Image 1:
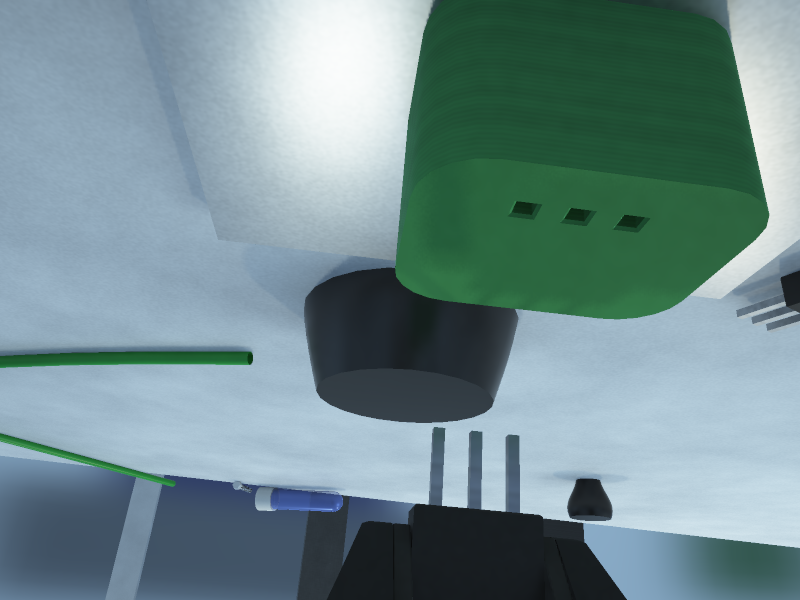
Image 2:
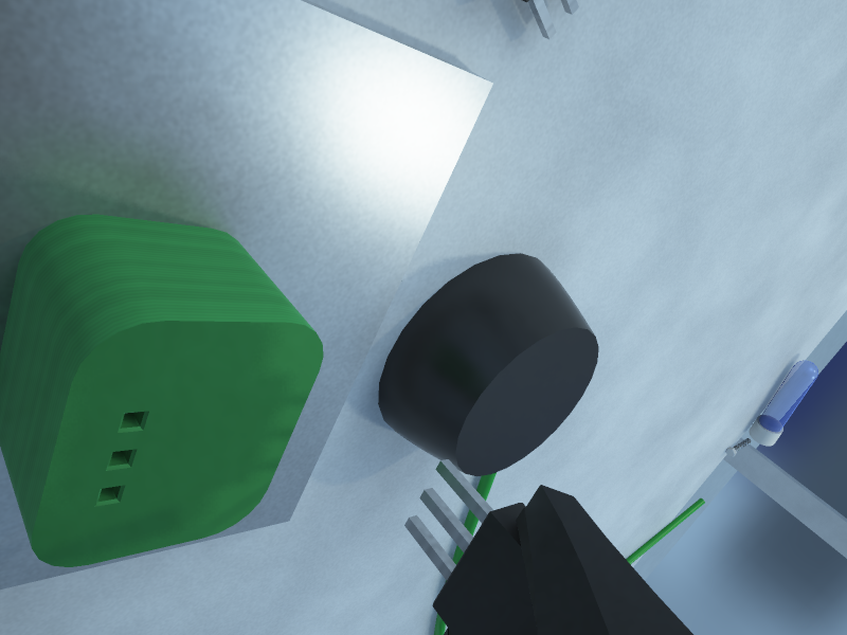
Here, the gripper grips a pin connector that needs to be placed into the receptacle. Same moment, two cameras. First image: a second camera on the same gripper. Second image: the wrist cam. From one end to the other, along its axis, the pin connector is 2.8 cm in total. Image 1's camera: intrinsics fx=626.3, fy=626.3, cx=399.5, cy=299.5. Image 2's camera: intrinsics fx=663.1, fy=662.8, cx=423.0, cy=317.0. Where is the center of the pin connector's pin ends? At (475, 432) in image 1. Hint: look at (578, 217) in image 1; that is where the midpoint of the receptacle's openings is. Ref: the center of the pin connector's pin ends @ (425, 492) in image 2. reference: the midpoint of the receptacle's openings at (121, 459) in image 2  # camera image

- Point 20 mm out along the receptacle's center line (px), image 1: (590, 429)
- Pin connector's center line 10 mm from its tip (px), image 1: (474, 509)
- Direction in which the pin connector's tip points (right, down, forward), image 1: [0.07, -0.90, 0.44]
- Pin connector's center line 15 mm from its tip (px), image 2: (500, 583)
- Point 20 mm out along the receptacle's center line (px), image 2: (195, 621)
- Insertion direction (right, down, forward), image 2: [-0.58, -0.56, 0.59]
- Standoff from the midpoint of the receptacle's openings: 11.7 mm
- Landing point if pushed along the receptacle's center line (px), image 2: (377, 433)
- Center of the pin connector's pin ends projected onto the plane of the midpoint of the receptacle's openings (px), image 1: (477, 352)
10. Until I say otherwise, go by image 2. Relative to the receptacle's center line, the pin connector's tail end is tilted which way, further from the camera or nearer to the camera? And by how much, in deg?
0 deg
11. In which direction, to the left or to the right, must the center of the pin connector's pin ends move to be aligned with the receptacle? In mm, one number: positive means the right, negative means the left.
-26.0
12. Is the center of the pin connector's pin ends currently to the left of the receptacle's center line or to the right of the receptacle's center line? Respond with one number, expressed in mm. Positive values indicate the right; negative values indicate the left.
26.0
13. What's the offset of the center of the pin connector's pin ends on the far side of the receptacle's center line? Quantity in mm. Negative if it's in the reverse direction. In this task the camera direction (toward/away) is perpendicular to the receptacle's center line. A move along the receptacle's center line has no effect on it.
24.7
